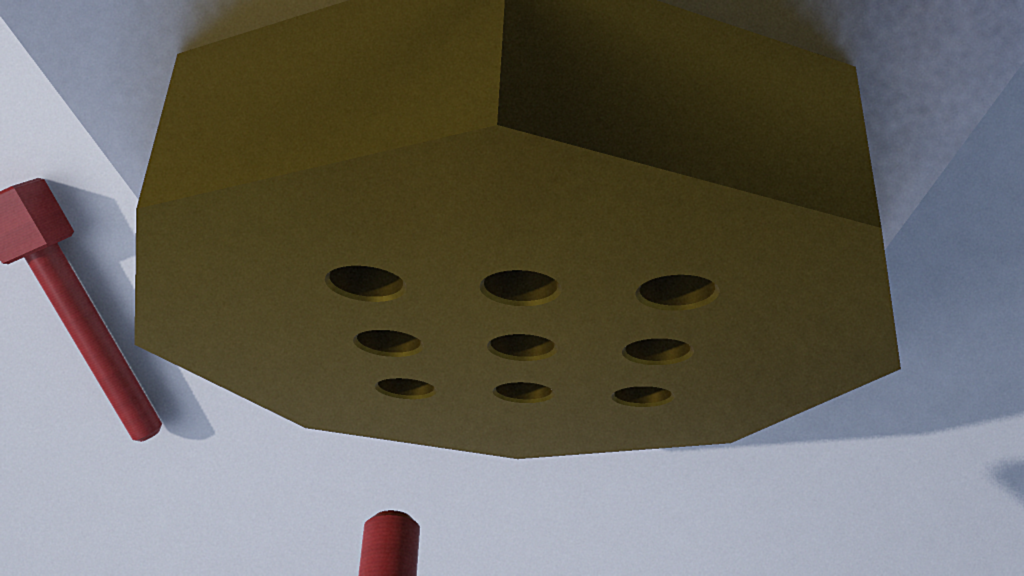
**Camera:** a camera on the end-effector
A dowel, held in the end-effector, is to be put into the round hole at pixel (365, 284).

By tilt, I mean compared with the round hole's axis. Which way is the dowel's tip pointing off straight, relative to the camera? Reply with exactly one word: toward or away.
away

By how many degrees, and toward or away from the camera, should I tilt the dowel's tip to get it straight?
13 degrees, toward the camera.

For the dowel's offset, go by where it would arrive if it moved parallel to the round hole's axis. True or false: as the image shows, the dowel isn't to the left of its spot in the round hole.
True

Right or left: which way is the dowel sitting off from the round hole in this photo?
right

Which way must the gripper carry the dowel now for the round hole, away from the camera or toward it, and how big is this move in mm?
Toward the camera, 11.4 mm.

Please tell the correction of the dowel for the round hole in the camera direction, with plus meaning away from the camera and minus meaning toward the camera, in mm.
-11.4 mm
